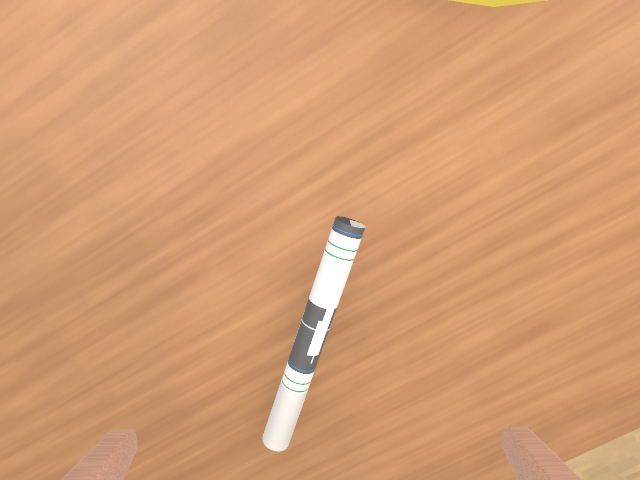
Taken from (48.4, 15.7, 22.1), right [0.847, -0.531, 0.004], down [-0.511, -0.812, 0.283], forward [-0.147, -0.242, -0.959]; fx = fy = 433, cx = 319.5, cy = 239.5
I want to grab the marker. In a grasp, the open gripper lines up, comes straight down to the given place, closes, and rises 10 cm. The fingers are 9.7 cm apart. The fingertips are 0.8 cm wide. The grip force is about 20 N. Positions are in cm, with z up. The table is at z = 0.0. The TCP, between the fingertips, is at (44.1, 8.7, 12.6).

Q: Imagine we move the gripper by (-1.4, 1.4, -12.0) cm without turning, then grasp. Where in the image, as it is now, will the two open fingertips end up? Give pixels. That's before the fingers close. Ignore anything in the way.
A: (190, 266) and (374, 265)

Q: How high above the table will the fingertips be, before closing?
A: 0.6 cm

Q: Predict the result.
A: It's held firmly, and lifts cleanly.
